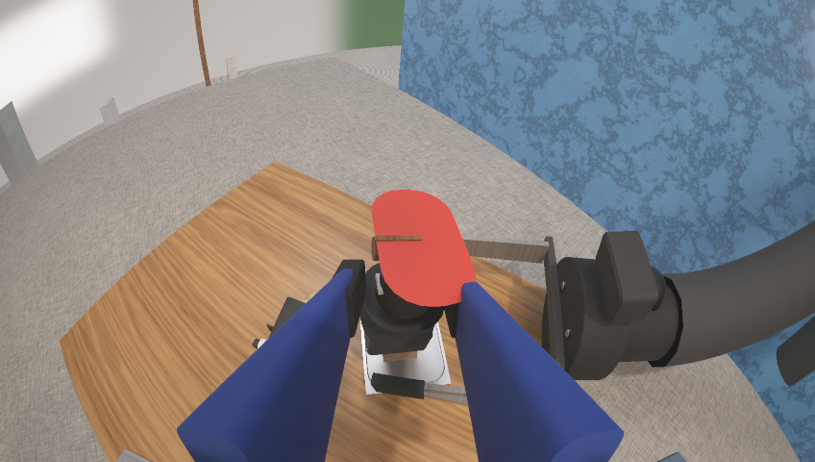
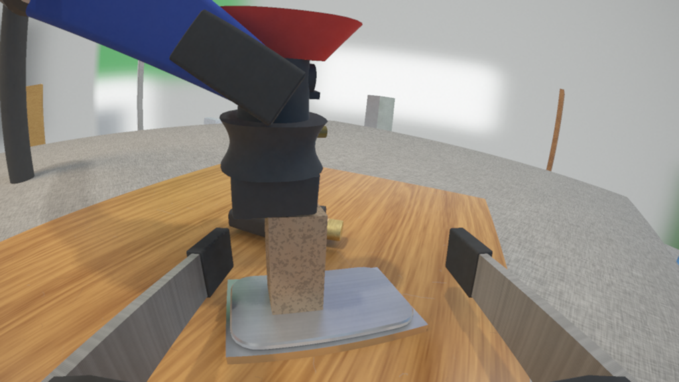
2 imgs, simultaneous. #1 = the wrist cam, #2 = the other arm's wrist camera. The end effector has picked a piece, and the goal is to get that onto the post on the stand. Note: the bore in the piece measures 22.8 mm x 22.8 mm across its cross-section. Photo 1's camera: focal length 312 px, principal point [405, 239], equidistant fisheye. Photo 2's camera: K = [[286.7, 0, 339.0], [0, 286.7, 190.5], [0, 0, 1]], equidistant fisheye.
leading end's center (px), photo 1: [392, 326]
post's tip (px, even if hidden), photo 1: [396, 314]
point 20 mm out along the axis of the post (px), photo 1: [396, 295]
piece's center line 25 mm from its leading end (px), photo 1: [400, 303]
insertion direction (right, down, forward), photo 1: [0.00, 0.68, 0.73]
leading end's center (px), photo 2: [270, 198]
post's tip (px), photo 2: [293, 207]
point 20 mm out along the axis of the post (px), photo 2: [295, 158]
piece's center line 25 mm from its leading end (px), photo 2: [271, 138]
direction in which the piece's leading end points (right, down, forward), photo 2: [-0.11, 0.90, 0.41]
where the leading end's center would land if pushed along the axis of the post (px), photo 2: [270, 205]
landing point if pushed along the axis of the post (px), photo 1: [392, 329]
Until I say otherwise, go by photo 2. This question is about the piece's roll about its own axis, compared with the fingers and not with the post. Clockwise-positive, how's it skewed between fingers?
-11°
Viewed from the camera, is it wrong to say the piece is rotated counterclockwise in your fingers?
No
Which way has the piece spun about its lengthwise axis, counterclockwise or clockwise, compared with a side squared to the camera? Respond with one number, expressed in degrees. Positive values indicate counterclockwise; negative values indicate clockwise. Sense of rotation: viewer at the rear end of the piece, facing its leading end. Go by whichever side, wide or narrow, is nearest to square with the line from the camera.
8
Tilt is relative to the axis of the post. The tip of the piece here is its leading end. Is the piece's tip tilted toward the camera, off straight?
No.
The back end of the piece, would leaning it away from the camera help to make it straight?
Yes
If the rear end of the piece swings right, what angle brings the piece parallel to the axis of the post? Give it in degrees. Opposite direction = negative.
-1
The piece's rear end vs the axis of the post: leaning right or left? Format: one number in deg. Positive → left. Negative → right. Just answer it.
-1
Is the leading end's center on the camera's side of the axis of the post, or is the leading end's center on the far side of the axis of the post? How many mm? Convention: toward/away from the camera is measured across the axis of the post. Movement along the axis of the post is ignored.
2 mm to the far side
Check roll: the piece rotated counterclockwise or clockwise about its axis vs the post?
counterclockwise
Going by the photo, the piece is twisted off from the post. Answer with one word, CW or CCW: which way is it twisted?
CCW
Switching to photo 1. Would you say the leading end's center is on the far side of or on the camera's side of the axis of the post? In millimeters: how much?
9 mm to the camera's side
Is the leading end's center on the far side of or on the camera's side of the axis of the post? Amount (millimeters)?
9 mm to the camera's side
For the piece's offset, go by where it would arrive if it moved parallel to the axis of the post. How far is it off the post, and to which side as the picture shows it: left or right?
3 mm to the left
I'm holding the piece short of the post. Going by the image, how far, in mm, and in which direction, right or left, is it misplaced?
3 mm, left
